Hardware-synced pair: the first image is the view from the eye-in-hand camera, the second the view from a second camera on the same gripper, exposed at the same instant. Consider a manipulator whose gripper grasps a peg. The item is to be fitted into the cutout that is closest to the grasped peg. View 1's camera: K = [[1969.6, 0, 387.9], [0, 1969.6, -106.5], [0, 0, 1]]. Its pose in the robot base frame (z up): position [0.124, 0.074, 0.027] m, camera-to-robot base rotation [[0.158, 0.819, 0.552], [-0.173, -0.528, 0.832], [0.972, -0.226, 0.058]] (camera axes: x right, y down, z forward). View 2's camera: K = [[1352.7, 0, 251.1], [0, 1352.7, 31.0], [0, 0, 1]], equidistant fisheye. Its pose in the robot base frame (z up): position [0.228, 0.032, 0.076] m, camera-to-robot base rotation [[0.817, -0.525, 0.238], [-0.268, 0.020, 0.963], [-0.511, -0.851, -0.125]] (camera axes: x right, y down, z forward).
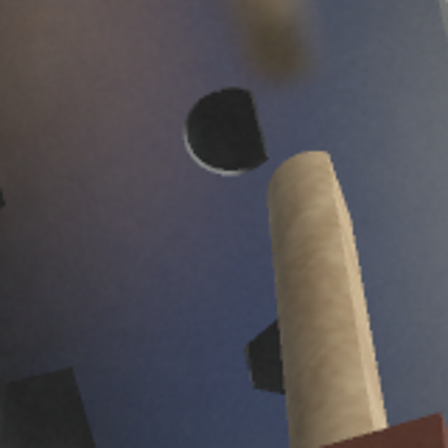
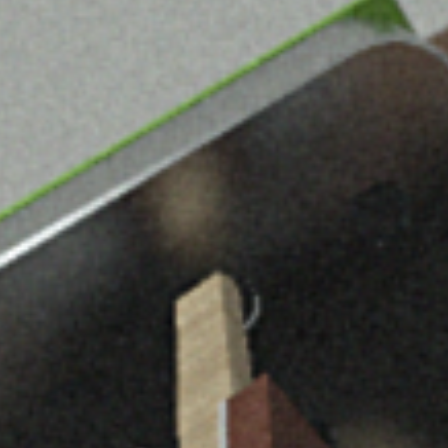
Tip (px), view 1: (313, 193)
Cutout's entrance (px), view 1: (232, 131)
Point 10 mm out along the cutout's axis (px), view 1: (237, 177)
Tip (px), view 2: (208, 300)
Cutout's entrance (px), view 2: (226, 304)
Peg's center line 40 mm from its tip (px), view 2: (218, 419)
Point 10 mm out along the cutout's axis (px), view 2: (230, 324)
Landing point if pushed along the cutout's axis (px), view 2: (203, 267)
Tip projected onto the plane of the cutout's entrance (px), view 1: (297, 116)
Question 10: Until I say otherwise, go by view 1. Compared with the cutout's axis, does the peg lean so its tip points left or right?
Right
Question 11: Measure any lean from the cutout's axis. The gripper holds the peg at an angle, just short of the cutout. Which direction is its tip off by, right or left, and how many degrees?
Right, 1.6 degrees
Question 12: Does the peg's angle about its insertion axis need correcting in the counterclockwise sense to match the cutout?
No.
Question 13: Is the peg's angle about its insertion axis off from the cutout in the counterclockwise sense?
Yes.
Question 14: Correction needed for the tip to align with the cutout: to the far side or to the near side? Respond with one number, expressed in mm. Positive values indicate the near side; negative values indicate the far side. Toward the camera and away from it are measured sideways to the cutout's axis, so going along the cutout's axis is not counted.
-0.4
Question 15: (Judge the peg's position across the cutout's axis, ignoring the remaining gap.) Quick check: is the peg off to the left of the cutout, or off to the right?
It's off to the right.
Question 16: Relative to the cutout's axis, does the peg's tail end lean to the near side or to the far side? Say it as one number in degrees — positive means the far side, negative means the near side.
-1.7
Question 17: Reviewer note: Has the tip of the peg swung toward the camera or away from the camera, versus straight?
The tip has swung 1.7° away from the camera.
